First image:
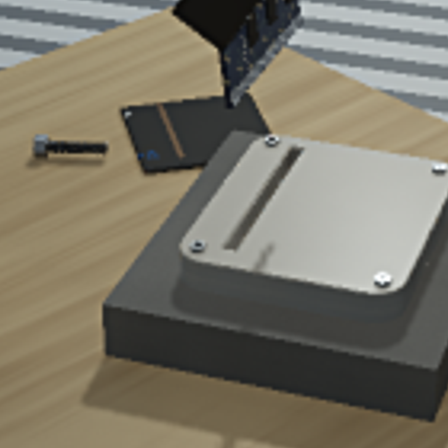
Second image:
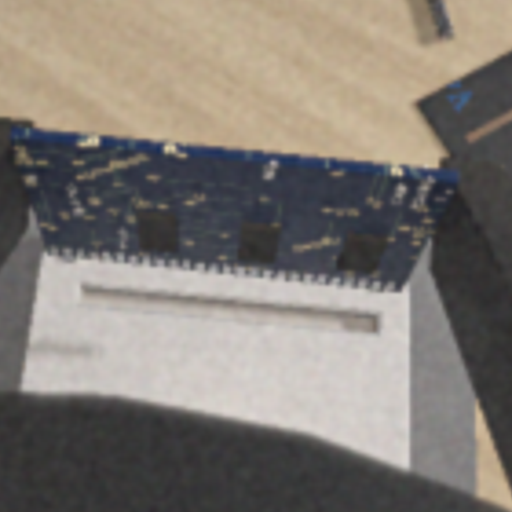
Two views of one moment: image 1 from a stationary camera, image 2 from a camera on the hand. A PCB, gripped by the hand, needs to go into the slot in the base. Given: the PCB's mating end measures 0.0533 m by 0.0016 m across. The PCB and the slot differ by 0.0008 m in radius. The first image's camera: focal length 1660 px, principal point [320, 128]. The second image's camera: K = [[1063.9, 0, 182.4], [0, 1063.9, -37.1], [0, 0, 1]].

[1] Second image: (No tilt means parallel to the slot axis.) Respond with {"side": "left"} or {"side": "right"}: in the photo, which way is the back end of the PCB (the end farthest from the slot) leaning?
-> {"side": "right"}

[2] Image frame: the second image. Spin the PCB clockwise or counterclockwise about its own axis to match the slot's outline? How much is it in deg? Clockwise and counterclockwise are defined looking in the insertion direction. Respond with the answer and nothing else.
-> 0°

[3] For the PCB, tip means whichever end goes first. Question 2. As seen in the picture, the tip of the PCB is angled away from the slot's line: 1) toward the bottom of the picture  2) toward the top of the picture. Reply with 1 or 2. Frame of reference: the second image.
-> 1

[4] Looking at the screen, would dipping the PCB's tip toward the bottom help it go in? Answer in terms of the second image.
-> No

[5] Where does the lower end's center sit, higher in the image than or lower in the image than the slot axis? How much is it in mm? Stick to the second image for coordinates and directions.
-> 0.6 mm lower

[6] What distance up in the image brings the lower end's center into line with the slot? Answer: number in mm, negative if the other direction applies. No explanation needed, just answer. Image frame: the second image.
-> +0.6
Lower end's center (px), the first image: [266, 65]
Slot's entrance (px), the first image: [265, 195]
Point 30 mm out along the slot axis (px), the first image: [264, 95]
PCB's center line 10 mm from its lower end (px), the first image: [261, 28]
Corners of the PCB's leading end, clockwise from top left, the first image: [295, 26], [301, 26], [233, 108], [227, 108]
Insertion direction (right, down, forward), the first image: [-0.01, 0.88, 0.48]
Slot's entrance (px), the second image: [226, 308]
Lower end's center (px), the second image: [222, 269]
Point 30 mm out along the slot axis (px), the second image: [226, 276]
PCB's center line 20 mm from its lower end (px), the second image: [226, 220]
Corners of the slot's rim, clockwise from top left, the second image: [80, 285], [377, 313], [377, 332], [77, 303]
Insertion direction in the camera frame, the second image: [0.04, 0.46, 0.89]
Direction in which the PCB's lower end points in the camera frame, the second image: [0.01, 0.57, 0.82]
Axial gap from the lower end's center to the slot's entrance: 39.2 mm
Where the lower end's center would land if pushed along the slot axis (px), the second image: [224, 312]
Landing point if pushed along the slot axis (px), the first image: [266, 196]
